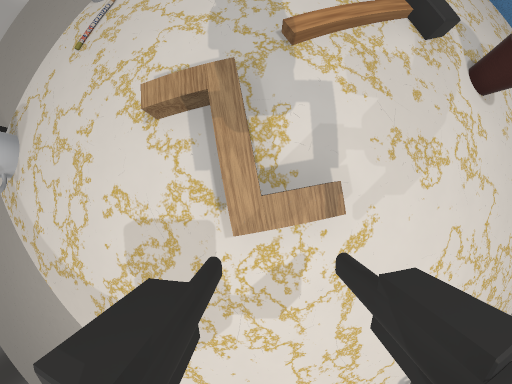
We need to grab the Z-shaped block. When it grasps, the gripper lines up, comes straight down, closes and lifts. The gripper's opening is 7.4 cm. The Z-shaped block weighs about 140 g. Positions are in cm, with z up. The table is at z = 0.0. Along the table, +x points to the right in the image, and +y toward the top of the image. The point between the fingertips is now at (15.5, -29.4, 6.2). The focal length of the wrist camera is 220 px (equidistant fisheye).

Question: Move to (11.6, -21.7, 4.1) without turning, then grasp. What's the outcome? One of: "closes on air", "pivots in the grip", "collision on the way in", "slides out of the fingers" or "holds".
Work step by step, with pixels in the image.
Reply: Open fingertips: (175, 155) and (274, 150)
Their height above the table: 4.1 cm
Way in: clear.
Between the pads: nothing. They close 0.7 cm short of it.
Answer: closes on air

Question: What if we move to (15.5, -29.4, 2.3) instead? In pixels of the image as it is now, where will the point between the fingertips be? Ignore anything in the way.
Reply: (276, 252)

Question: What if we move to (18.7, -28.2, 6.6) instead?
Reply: (331, 249)

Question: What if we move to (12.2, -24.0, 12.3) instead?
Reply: (198, 176)

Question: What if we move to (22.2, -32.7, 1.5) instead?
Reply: (346, 281)
